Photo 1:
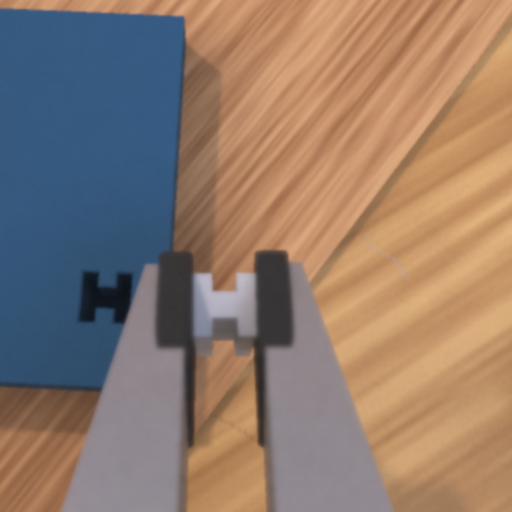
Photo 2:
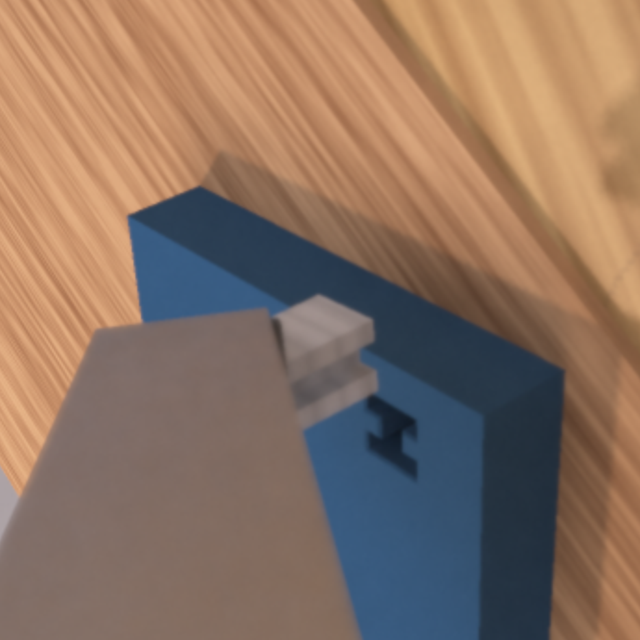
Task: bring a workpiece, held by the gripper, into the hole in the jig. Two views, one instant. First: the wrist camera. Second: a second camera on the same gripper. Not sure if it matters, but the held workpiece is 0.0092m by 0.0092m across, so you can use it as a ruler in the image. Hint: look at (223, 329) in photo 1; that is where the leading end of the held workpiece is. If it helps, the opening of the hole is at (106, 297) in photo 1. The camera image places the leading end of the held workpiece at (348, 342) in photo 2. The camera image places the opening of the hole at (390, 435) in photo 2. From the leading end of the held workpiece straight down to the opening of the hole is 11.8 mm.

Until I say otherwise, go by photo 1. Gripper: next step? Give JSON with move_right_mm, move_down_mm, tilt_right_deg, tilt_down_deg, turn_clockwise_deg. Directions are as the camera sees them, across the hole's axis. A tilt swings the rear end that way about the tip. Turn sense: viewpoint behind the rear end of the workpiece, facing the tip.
{"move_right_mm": -22.1, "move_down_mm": -7.5, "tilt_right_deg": 0, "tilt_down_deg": 0, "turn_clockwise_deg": 3}
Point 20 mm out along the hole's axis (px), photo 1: (93, 278)
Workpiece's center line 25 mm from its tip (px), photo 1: (224, 308)
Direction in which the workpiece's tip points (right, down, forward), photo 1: [-0.01, 0.34, 0.94]
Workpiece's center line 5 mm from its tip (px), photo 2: (314, 359)
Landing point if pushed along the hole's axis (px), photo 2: (423, 304)
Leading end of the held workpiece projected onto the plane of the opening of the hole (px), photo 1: (222, 337)
